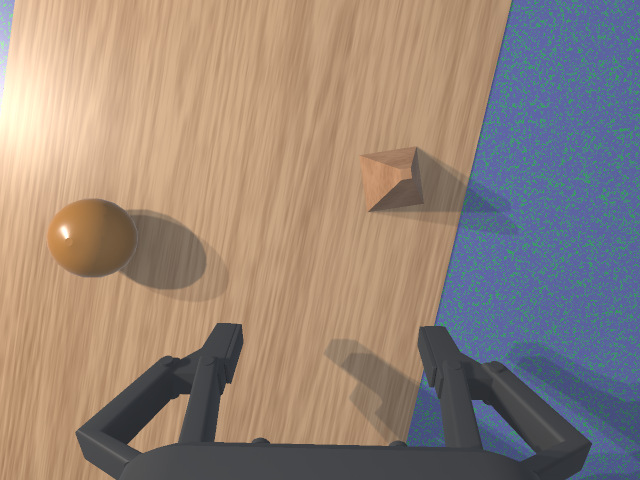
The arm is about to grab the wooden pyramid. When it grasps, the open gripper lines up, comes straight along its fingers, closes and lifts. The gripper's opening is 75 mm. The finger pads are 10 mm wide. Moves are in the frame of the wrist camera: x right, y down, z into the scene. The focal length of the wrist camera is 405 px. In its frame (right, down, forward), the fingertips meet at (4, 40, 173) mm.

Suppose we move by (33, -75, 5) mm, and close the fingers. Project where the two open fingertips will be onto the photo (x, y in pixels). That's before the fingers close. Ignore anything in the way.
(319, 160) and (490, 160)

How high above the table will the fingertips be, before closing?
25 mm

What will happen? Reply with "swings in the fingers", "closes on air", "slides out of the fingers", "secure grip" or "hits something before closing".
secure grip

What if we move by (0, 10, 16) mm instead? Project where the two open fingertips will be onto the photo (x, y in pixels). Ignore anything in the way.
(249, 347) and (409, 349)

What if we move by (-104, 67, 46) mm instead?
(66, 436) and (203, 439)
